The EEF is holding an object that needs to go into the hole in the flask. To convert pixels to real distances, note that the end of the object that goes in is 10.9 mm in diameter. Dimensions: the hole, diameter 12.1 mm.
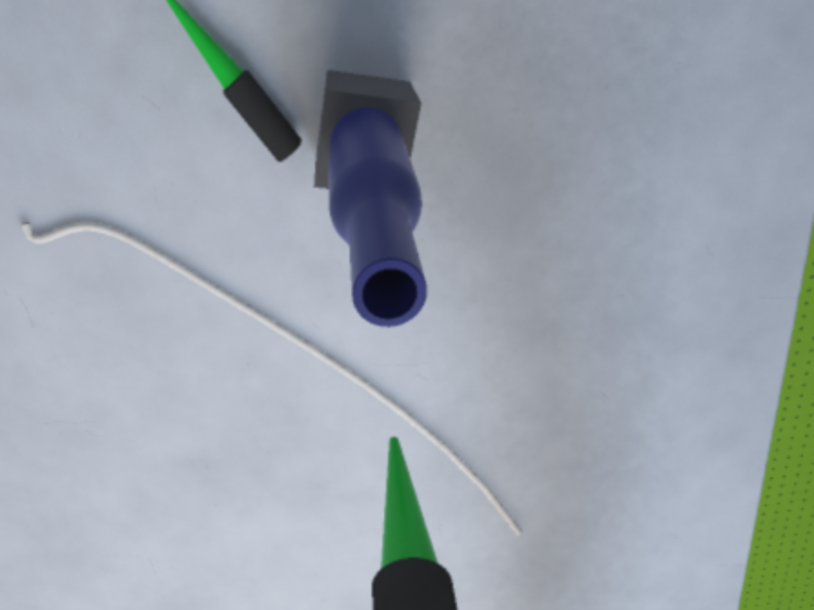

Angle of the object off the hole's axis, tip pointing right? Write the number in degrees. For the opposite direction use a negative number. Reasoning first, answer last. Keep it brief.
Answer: Tip at (393,440)
30 mm back along its center line: (405,536)
If it were straight, that would be at (405,536)
The difference has a component of 0.0 px left
At about 5.44 px/mm, that's 0.0 / 5.44 = 0.0 mm
Its rear end leans asin(0.0 / 30) = 0° that way
Answer: 0

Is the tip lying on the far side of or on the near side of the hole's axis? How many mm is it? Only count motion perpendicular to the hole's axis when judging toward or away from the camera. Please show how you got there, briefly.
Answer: Tip at (393,440), hole at (389,294)
Gap along the axis ≈ 16.7 mm
Pushed straight in, it lands at (388,399)
Its miss has a component of 103.1 px to the far side
Scale that way ≈ 3.81 px/mm
Offset = 103.1 / 3.81 = 27.1 mm
Answer: 27.1 mm to the far side

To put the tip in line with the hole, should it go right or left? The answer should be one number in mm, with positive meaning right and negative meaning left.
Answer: 3.4

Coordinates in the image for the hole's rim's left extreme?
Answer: (362,298)

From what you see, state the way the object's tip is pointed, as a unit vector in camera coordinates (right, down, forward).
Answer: [0.03, -0.57, 0.82]

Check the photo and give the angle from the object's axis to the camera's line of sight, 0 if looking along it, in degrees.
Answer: 37

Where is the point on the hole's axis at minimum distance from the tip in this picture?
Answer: (395,329)

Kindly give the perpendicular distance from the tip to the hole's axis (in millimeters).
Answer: 27.3
